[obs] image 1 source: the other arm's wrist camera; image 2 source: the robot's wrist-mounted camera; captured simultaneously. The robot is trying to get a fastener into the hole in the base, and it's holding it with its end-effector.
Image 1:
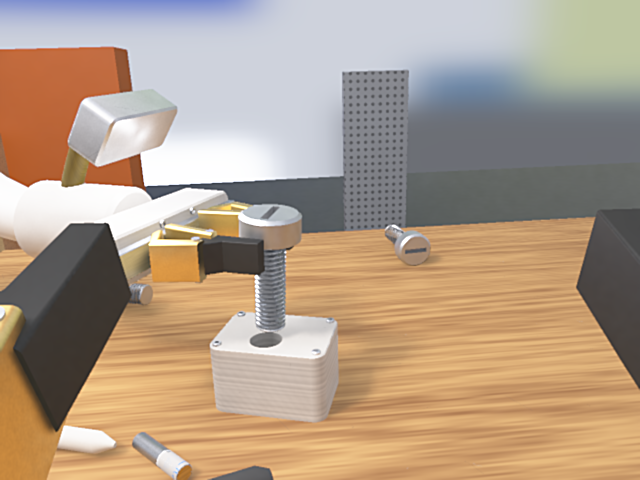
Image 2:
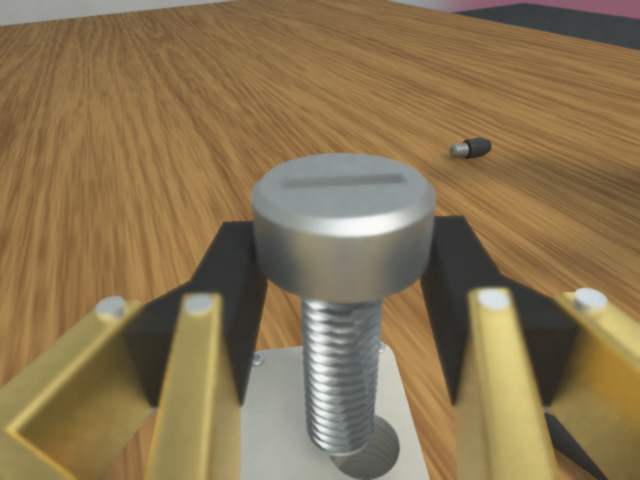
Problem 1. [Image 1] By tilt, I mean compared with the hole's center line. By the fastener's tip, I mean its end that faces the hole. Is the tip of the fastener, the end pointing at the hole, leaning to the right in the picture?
No
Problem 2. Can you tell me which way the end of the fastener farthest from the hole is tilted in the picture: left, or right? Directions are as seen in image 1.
Right
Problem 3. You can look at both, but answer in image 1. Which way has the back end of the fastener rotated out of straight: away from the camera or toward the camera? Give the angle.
Toward the camera, 3°
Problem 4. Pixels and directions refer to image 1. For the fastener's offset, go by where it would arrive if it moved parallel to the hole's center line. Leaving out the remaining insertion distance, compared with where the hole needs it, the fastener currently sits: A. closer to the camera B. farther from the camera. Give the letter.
B
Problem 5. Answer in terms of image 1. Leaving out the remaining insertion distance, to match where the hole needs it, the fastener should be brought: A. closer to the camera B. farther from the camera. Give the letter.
A
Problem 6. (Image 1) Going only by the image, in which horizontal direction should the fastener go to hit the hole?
Leftward
